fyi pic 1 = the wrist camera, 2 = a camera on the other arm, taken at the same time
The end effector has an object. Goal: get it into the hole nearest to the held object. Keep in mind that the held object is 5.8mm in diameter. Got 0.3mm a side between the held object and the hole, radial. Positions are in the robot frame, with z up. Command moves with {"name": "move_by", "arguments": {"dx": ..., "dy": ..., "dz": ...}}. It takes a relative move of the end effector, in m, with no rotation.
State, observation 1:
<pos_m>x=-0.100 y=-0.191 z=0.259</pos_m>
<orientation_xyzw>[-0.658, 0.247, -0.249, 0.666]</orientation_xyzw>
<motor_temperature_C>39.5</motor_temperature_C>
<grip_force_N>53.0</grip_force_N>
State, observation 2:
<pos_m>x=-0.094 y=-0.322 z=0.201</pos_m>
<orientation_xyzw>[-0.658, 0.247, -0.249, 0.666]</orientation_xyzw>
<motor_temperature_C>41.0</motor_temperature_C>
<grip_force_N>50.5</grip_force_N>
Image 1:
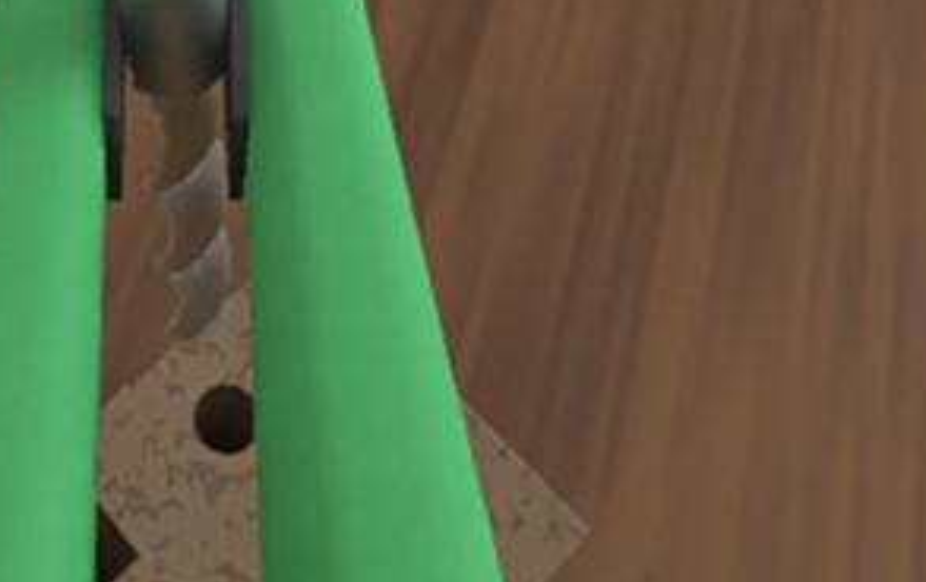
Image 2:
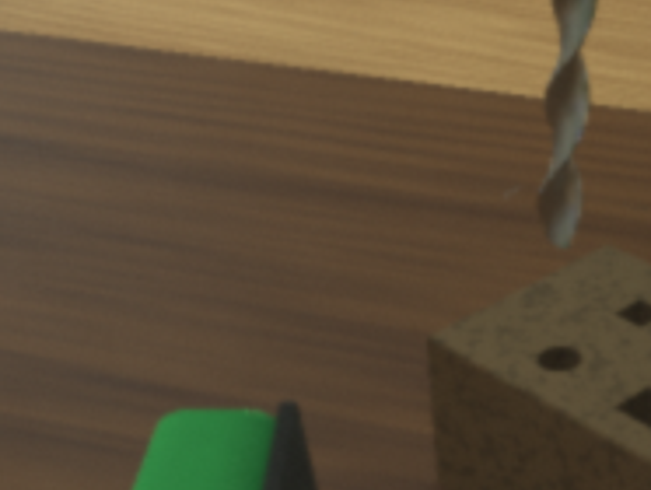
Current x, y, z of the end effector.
x=-0.094 y=-0.322 z=0.201
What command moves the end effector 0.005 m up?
{"name": "move_by", "arguments": {"dx": 0.000, "dy": 0.000, "dz": 0.005}}
